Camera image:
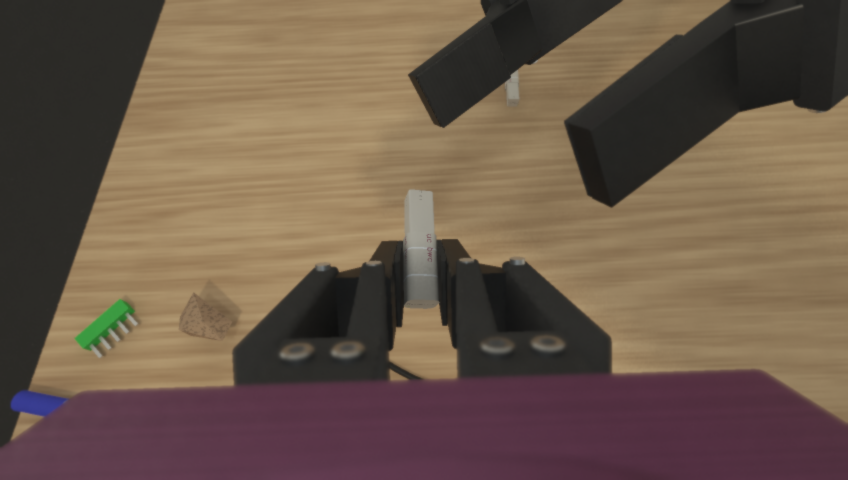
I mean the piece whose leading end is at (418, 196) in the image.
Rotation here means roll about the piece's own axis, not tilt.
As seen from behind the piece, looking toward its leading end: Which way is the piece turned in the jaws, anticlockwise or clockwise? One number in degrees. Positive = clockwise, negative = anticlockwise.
13.9

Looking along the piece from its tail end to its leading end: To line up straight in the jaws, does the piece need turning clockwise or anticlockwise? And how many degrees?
Anticlockwise, 13.9°

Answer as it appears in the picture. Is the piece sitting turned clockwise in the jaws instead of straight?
Yes
